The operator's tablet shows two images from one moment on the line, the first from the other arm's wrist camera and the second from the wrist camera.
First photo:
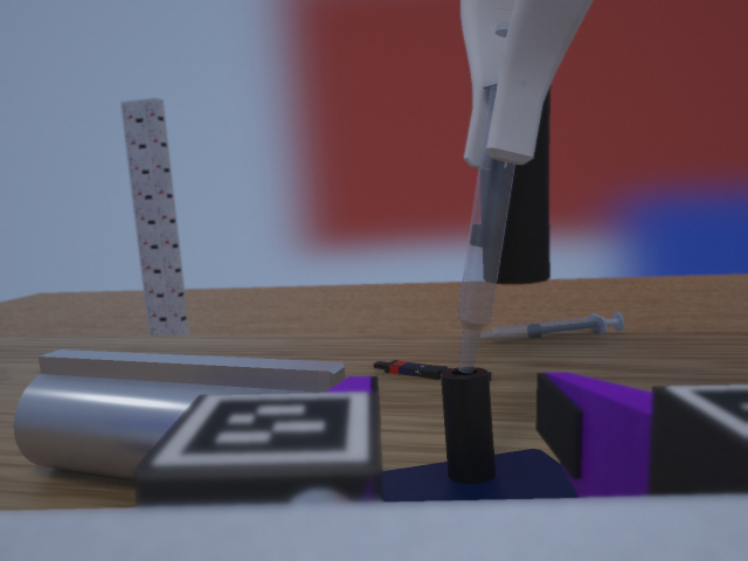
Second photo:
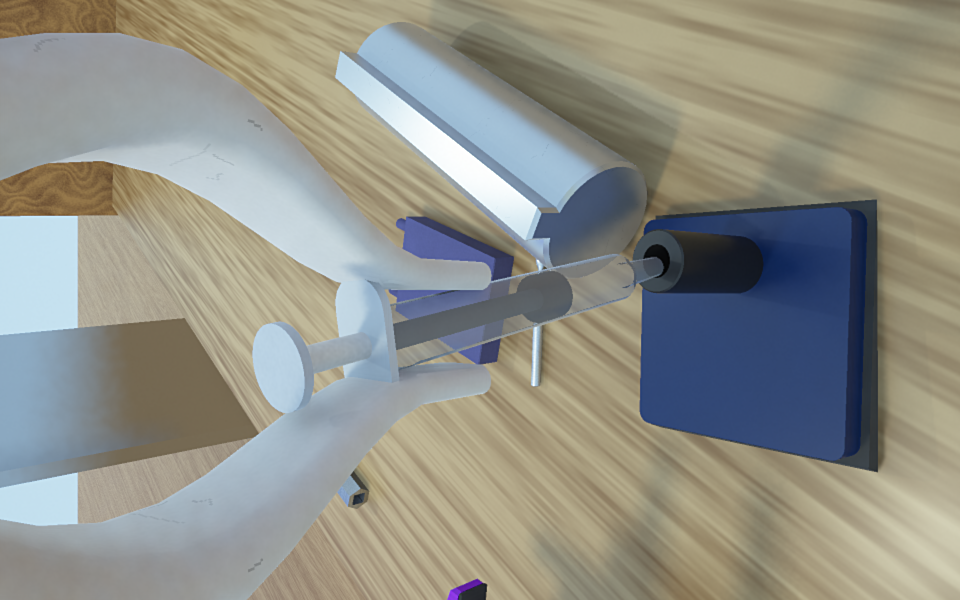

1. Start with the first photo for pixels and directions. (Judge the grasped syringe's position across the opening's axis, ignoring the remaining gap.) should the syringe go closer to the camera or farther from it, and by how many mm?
farther from the camera, 1.3 mm
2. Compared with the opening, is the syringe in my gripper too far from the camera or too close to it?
It's too close to the camera.
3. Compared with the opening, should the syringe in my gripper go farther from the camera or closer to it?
It should go farther from the camera.
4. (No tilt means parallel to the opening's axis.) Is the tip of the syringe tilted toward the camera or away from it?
away
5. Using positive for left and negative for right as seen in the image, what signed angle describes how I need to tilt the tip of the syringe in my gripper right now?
-12°
